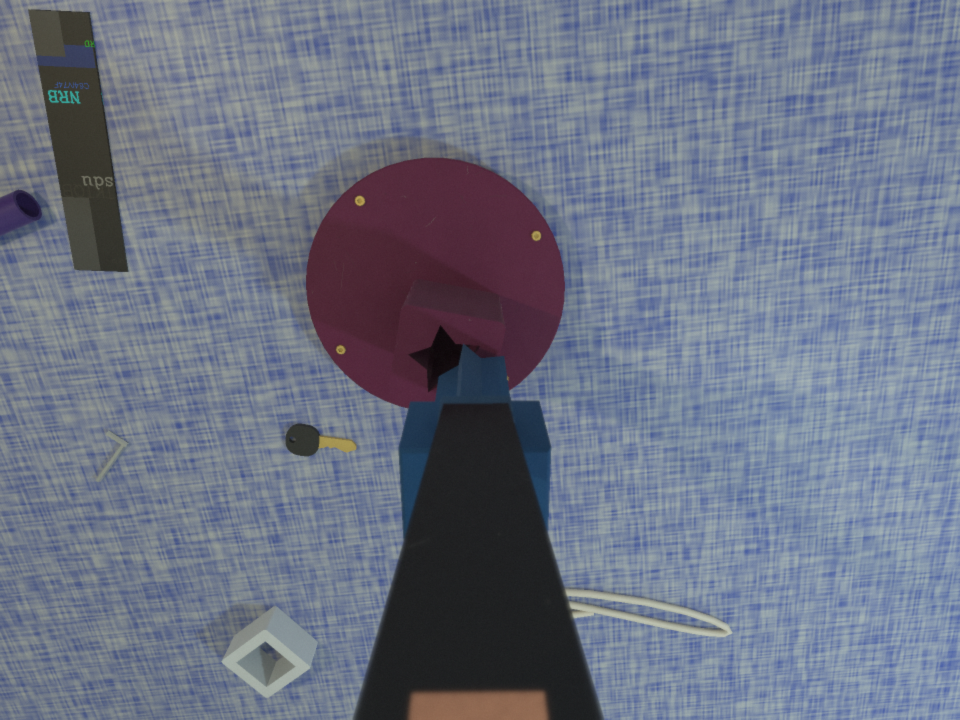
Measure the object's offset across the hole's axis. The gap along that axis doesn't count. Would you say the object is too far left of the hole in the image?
No
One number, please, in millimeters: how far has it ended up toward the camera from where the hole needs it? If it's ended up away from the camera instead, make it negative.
-5.1 mm
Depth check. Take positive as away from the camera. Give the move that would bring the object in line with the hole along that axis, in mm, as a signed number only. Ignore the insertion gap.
-5.1
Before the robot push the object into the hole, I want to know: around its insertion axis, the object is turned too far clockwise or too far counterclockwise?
Too far counterclockwise
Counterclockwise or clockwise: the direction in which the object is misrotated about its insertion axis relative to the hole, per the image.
counterclockwise
